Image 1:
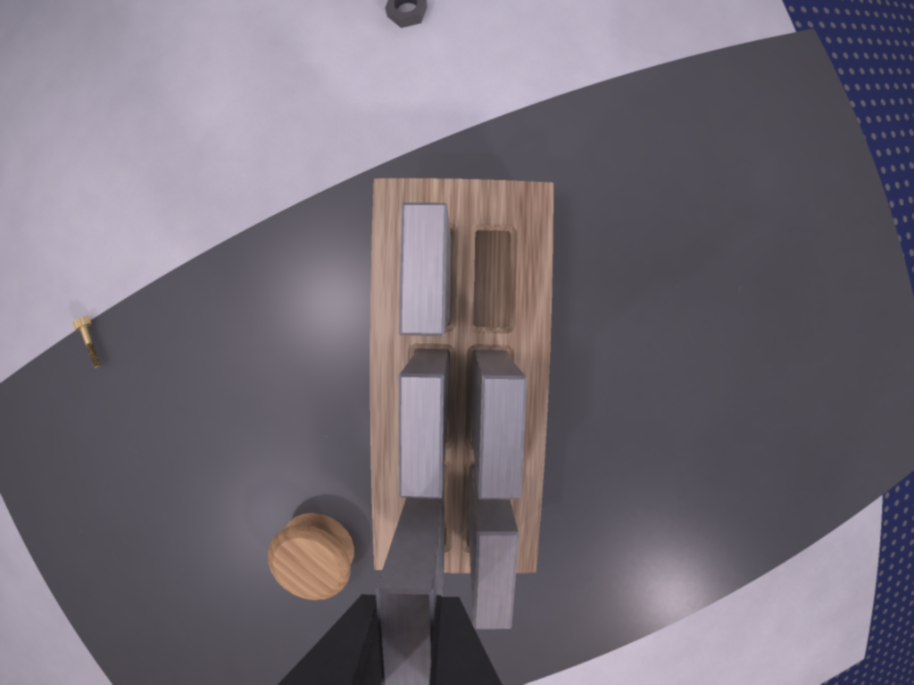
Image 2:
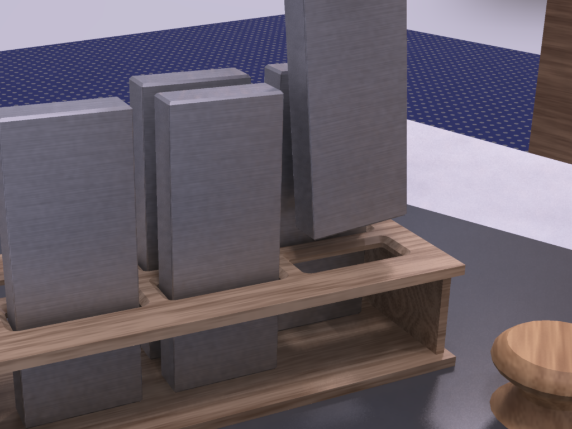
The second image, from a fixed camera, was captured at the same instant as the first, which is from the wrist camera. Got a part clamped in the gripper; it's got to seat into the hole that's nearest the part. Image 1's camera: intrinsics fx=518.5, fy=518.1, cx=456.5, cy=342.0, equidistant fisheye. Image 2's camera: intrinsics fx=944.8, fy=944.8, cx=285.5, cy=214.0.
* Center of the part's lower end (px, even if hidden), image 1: (428, 521)
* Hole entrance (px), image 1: (430, 507)
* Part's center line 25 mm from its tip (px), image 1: (424, 549)
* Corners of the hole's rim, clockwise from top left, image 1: (413, 464), (447, 465), (446, 548), (413, 547)
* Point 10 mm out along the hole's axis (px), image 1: (428, 518)
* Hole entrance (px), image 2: (346, 253)
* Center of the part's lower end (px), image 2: (352, 222)
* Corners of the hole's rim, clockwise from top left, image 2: (287, 255), (383, 237), (405, 251), (307, 271)
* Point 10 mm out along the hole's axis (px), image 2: (348, 222)
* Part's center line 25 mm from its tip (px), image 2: (349, 142)
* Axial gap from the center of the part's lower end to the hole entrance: 10 mm
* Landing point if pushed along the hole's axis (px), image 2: (350, 252)
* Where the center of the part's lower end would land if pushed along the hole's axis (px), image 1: (430, 510)
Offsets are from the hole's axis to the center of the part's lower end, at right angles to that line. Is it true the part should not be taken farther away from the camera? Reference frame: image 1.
Yes
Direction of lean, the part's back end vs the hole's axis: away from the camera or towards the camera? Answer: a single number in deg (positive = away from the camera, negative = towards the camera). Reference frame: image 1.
-5
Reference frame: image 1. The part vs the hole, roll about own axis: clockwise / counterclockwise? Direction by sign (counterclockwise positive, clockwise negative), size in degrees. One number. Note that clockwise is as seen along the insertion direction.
1
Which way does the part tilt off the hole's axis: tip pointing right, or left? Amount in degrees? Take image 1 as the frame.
1 deg right
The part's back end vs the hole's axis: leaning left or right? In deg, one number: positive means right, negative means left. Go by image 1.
-1
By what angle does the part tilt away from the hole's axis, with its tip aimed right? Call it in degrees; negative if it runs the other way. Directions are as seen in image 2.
4
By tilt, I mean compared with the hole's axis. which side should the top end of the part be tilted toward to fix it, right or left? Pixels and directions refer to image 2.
right
